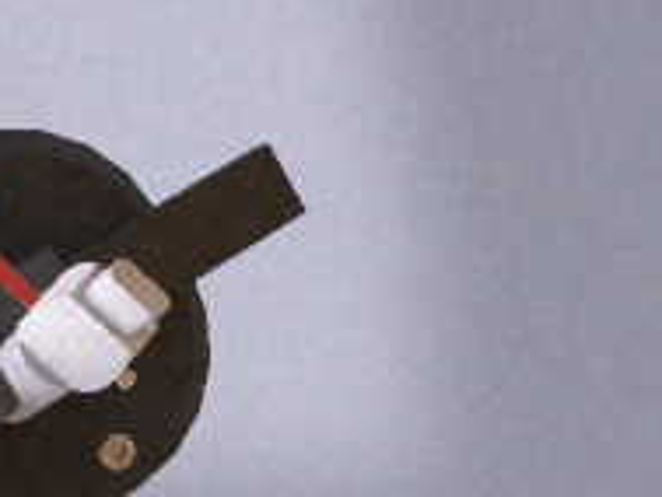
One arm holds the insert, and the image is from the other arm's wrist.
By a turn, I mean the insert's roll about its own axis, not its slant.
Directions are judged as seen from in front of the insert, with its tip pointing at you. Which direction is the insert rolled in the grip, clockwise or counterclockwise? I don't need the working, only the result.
counterclockwise
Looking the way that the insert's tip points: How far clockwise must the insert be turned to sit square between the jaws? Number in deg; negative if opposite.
-17
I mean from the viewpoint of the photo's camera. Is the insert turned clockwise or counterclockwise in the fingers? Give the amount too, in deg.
counterclockwise, 17°
